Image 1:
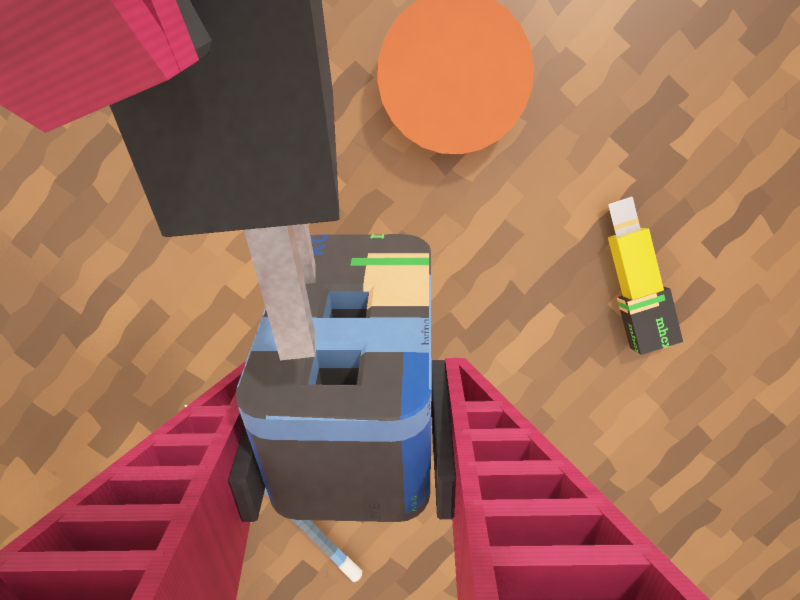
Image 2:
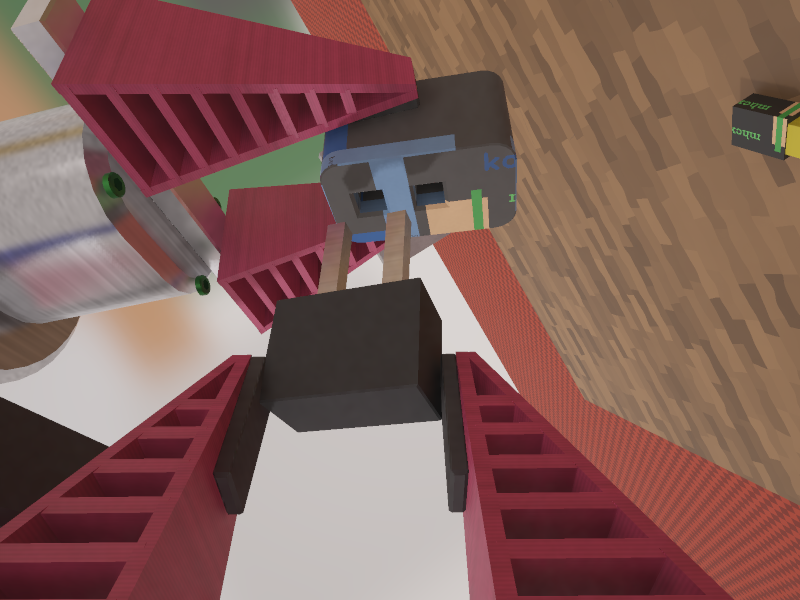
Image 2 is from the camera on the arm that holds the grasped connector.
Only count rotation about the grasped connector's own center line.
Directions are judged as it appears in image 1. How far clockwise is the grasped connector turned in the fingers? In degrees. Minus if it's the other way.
-17
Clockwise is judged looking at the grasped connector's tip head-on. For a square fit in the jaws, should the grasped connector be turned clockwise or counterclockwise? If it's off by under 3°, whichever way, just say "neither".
counterclockwise
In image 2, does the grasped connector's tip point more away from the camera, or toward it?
away
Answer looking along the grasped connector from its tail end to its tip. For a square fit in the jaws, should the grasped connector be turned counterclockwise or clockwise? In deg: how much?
17° clockwise
